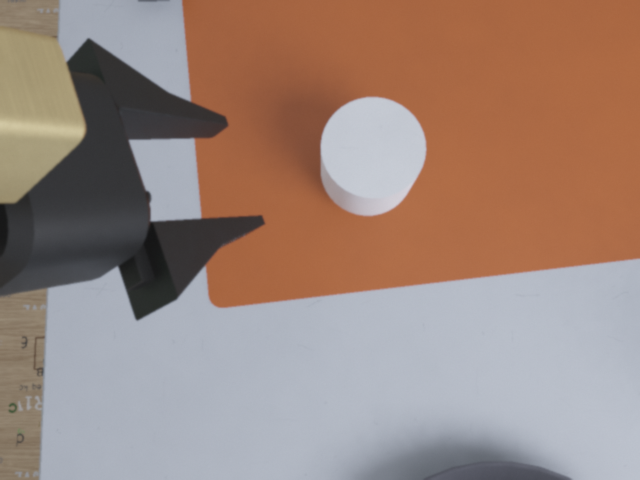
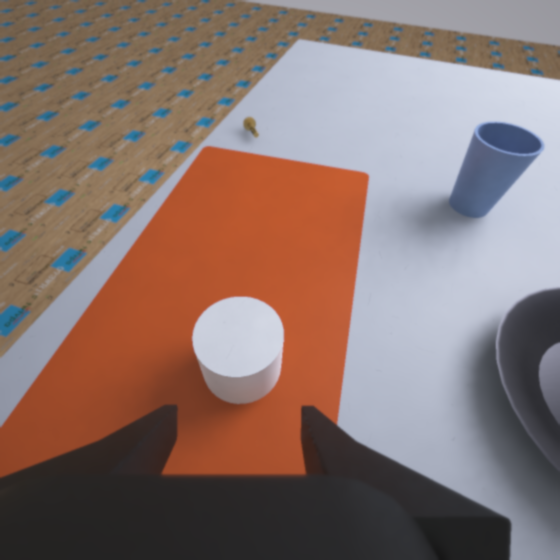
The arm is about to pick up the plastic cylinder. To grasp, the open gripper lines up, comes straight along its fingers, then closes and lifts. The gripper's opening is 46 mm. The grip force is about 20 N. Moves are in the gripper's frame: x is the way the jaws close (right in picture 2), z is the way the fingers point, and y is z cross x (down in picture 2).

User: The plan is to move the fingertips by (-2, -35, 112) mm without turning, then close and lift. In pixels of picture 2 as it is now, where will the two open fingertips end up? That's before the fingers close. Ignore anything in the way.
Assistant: (217, 300) and (283, 301)

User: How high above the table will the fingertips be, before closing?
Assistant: 64 mm

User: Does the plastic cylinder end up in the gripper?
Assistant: No.

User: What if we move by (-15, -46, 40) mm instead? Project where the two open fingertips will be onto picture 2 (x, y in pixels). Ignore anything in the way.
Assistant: (170, 291) and (265, 292)

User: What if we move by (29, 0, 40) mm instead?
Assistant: (259, 385) and (352, 386)

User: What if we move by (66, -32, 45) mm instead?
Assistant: (333, 321) and (422, 322)

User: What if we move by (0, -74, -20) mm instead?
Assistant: (162, 213) and (311, 217)
